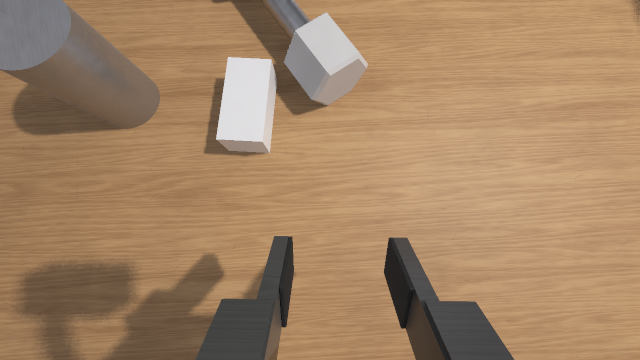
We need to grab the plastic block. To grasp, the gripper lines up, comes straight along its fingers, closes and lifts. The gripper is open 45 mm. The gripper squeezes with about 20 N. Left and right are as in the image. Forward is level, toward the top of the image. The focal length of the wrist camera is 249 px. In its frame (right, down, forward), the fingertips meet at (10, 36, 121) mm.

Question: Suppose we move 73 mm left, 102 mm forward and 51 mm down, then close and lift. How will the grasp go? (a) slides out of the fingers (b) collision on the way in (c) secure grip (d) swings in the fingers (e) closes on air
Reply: e

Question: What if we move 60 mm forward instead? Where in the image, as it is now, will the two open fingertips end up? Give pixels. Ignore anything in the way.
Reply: (295, 136) and (380, 137)

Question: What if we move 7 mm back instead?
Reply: (293, 269) and (386, 270)

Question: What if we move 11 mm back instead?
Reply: (292, 277) and (387, 278)
